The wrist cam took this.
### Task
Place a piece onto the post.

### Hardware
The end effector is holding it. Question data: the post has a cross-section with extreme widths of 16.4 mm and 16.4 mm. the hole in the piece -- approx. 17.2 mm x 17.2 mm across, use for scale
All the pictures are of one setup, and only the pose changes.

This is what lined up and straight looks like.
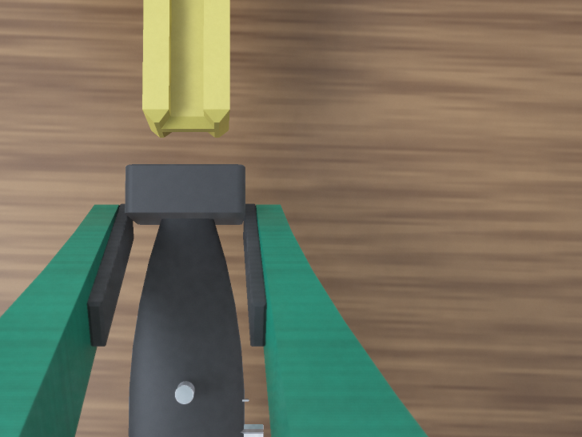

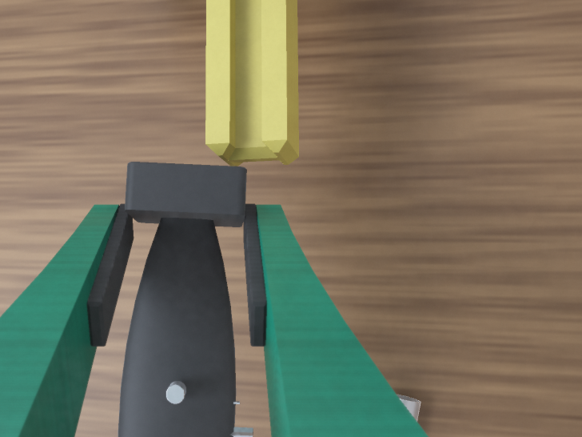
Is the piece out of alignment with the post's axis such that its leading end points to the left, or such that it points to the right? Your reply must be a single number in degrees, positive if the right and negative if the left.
2

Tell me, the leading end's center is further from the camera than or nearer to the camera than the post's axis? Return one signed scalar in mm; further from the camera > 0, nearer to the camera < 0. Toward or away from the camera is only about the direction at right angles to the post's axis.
-6.3

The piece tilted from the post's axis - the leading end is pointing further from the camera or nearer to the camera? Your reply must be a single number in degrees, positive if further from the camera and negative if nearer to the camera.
0

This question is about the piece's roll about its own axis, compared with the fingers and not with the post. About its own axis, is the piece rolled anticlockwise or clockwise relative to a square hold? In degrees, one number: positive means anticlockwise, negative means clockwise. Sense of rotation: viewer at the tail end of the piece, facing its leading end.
0

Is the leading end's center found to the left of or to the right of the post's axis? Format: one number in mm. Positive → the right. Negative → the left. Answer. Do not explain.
-13.1

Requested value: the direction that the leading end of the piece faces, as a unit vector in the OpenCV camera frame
[0.05, -0.99, 0.11]

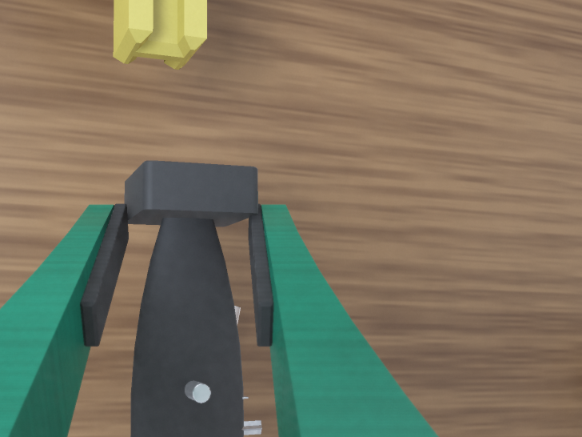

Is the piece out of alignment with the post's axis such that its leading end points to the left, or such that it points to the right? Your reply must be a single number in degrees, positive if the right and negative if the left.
0

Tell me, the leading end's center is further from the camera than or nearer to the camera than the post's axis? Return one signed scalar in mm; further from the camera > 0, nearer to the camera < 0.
-7.3

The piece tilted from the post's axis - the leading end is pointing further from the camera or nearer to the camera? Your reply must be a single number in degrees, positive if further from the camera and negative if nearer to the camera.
0

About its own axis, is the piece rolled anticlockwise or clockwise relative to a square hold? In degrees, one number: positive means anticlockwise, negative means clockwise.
-18

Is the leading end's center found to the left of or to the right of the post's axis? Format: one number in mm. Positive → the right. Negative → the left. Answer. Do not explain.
6.1

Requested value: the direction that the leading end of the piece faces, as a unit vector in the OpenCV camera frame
[-0.01, -0.99, 0.12]

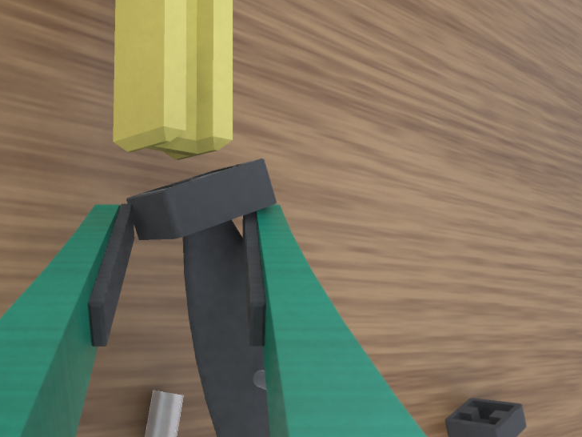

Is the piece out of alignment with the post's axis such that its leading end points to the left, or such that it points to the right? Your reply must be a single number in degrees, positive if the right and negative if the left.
-17

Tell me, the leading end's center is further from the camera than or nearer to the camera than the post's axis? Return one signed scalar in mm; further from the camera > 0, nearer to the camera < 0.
2.2

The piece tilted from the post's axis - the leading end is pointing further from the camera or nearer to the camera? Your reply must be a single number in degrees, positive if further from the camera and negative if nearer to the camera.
-11

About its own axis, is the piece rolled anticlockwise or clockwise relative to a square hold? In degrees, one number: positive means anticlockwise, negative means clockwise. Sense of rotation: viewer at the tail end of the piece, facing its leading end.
-27

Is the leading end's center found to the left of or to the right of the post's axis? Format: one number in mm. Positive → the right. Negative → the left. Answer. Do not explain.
3.9

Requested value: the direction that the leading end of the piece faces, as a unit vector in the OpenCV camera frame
[-0.29, -0.95, -0.10]

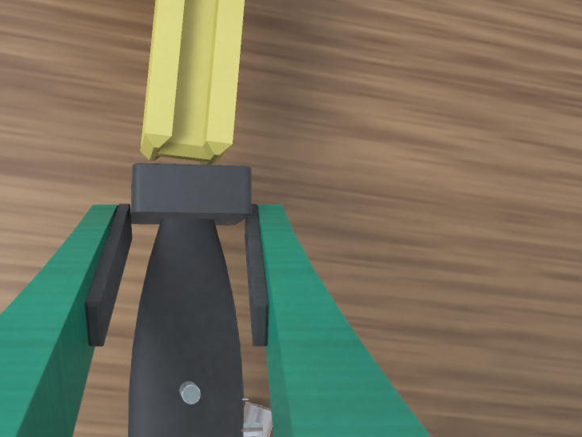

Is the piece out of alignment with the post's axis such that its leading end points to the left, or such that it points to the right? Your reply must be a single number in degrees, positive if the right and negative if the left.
-5

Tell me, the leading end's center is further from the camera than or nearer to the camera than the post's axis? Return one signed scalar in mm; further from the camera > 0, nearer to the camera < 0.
1.0

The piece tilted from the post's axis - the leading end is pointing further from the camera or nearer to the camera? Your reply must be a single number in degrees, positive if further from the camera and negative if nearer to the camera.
-1

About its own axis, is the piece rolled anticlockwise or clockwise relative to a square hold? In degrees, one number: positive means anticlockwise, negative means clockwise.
-8

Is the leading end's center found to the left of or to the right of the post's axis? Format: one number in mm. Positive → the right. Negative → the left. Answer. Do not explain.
1.2

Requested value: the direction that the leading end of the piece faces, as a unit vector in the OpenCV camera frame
[0.00, -0.99, 0.10]

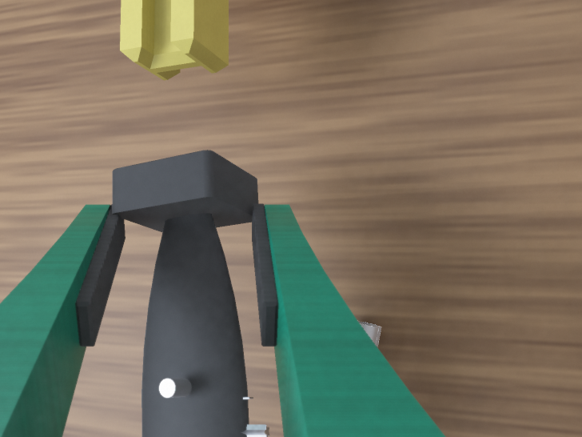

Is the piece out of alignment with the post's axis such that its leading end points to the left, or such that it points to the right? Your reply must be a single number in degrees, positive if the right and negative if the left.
-2

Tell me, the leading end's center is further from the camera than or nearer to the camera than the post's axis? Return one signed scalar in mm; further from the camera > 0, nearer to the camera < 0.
-1.1

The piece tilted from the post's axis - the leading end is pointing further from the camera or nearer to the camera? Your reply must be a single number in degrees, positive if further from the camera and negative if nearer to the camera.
7

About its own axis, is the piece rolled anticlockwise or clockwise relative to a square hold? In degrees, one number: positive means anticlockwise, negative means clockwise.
27

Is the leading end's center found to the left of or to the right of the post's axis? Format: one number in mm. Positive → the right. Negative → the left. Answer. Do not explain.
2.6

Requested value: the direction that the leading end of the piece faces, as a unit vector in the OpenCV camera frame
[-0.04, -0.97, 0.23]

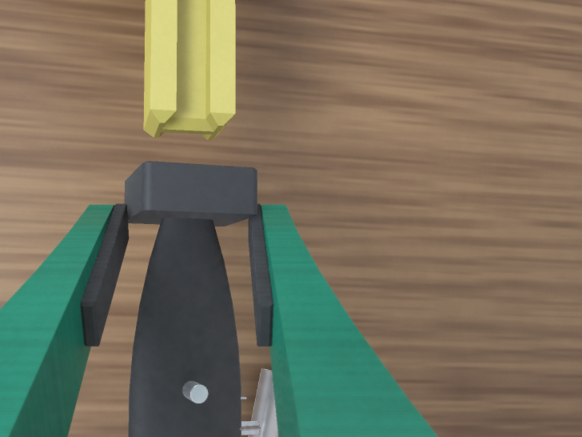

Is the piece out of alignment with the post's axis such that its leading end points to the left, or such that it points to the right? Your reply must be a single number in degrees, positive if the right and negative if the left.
0

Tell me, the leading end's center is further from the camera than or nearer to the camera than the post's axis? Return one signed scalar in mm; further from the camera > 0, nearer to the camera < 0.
-1.9

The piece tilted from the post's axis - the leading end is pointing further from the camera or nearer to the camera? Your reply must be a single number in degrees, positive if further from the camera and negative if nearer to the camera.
0

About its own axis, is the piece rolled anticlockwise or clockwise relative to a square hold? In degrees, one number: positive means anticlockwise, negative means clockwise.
-17

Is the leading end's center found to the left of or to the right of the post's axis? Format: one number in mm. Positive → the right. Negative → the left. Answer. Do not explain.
0.2

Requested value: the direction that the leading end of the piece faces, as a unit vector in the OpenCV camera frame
[0.00, -0.99, 0.11]

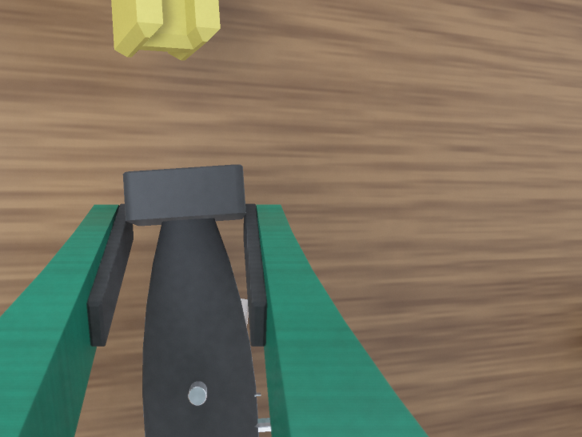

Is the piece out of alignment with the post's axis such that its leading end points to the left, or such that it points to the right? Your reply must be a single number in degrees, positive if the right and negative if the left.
0

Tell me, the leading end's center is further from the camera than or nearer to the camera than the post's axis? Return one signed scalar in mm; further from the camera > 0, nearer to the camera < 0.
1.6

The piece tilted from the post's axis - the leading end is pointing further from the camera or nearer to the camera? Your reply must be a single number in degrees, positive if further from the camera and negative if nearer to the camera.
0

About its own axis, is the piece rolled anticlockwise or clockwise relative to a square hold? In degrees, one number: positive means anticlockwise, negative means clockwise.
0

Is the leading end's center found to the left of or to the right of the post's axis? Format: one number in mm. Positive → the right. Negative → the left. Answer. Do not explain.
2.2

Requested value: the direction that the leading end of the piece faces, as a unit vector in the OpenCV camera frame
[-0.07, -1.00, 0.05]
